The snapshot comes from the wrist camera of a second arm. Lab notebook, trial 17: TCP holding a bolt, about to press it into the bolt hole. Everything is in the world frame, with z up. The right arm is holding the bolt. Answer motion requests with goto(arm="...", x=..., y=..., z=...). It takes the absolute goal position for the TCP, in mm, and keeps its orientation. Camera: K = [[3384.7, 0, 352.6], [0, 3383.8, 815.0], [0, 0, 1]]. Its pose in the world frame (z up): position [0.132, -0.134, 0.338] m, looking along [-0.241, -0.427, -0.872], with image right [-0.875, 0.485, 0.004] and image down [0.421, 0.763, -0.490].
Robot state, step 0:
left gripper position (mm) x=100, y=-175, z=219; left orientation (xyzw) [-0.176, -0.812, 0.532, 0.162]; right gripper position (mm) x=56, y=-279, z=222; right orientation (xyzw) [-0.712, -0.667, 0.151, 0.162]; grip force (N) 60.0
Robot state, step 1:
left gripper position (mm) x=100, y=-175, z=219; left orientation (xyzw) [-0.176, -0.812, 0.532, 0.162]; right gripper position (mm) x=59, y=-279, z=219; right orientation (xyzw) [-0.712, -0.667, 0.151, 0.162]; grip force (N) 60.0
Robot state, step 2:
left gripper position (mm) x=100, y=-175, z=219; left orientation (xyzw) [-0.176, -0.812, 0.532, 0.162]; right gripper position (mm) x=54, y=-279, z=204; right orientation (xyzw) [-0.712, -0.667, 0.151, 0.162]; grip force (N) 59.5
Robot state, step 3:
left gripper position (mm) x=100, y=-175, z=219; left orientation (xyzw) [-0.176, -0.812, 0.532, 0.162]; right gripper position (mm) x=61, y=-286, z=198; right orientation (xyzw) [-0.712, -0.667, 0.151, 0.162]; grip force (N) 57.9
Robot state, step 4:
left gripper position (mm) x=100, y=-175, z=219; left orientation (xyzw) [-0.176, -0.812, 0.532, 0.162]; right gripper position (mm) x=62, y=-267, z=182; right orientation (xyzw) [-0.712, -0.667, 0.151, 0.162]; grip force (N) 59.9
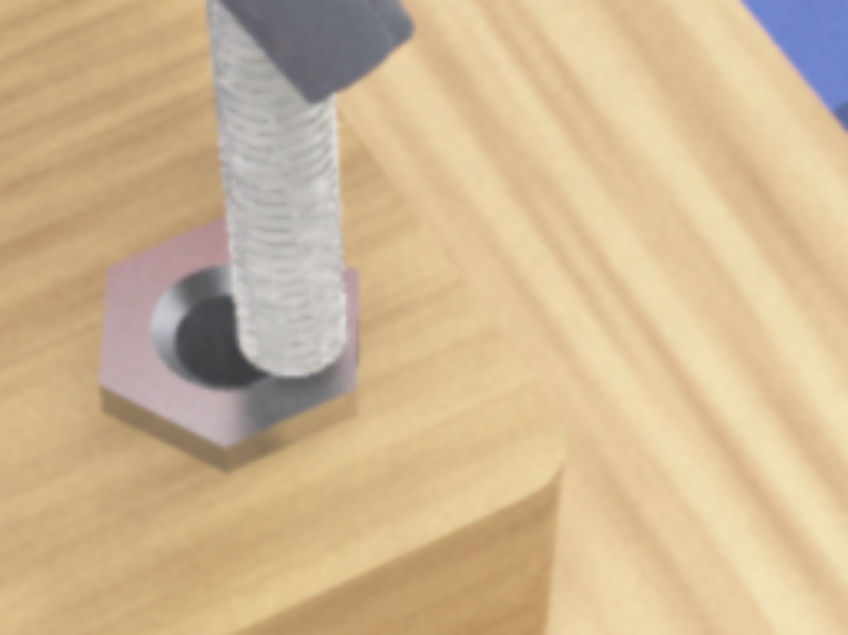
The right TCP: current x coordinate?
62 mm
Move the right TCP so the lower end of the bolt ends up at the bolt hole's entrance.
goto(arm="right", x=65, y=-271, z=181)
